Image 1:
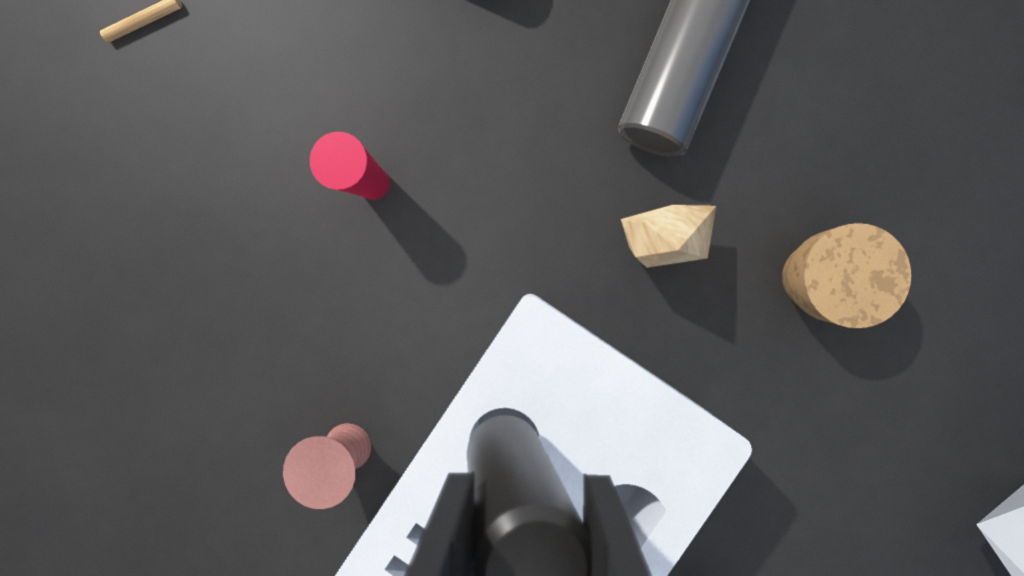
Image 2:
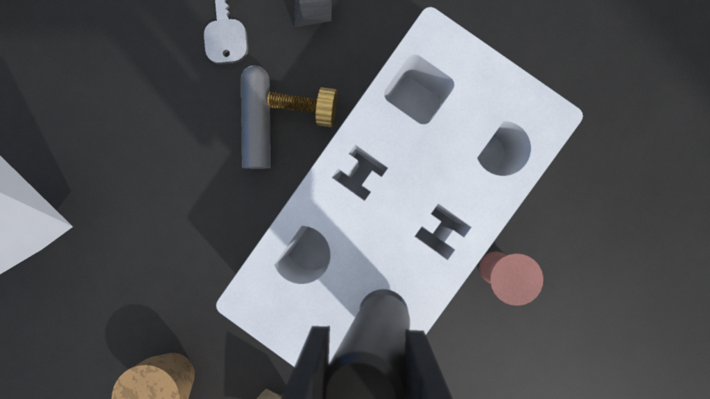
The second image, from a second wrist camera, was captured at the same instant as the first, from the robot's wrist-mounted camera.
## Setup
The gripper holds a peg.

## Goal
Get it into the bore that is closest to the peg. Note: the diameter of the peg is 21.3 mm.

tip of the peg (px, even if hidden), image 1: [503, 450]
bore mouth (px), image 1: [504, 443]
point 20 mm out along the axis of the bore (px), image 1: [501, 465]
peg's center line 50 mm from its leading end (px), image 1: [525, 531]
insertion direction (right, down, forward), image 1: [0.03, -0.01, 1.00]
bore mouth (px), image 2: [383, 314]
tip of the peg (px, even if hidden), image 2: [384, 319]
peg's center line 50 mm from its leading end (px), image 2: [368, 372]
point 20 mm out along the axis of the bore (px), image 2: [385, 330]
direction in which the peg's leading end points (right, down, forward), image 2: [0.17, 0.01, 0.99]
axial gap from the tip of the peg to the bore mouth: 6.6 mm
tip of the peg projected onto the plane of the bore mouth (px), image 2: [383, 314]
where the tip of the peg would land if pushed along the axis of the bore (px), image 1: [504, 443]
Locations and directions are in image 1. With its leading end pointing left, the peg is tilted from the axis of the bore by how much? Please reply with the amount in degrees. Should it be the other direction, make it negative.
7.8
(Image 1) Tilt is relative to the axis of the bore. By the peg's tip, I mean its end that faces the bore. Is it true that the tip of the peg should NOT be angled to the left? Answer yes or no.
yes
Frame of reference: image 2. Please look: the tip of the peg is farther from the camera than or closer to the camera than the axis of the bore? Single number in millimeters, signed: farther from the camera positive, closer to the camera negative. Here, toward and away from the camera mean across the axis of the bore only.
0.0
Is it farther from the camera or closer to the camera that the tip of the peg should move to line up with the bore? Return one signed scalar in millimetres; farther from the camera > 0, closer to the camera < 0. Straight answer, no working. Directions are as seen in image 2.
0.0
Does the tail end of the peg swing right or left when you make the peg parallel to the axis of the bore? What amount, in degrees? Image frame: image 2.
right, 7.5°
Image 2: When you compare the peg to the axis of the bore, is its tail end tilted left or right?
left
